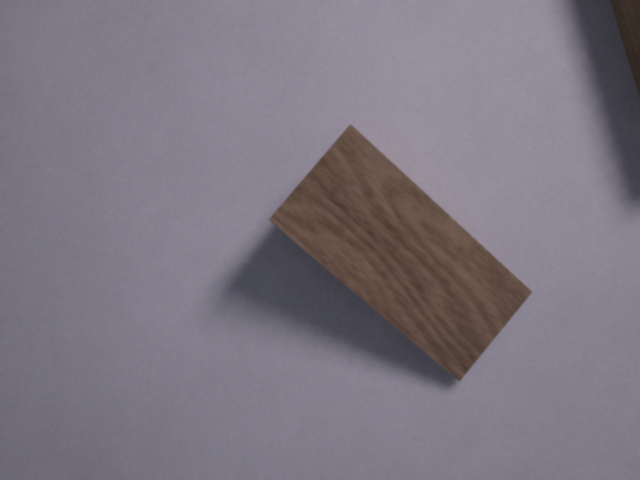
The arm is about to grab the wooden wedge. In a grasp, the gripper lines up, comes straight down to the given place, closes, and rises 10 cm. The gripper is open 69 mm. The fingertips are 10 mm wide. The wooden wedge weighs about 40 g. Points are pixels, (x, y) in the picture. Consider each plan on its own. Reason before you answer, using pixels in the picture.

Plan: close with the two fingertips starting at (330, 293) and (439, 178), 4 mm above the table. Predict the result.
Way in: clear.
The fingers overlap it by 13 mm from their tips.
Width at the pads: 49 mm
Once gripped, the pads press on it head-on.
Weight: about 40 g
Center of mass: (380, 237), 2 mm horizontally from the middle of where it's gripped
The pads can hold that.
Answer: It's held firmly, and lifts cleanly.

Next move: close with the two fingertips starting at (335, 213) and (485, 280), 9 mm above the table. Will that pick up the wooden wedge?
Way in: a finger hits the wooden wedge at (330, 196).
Answer: No

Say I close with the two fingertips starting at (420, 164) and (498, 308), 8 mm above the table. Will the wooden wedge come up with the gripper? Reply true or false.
Way in: clear.
The fingers overlap it by 6 mm from their tips.
They meet a corner or a slope.
That's too steep for friction to hold.
Answer: false

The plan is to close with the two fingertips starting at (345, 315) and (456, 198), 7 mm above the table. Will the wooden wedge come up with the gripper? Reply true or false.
Way in: clear.
The fingers overlap it by 7 mm from their tips.
Width at the pads: 49 mm
Once gripped, the pads press on it head-on.
Weight: about 40 g
Center of mass: (380, 237), 12 mm horizontally from the middle of where it's gripped
The pads can hold that.
Answer: true

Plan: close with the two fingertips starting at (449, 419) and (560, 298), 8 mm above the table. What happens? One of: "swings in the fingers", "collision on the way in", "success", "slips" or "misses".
Way in: clear.
Between the pads: nothing. They close 25 mm to the side of it.
Answer: misses
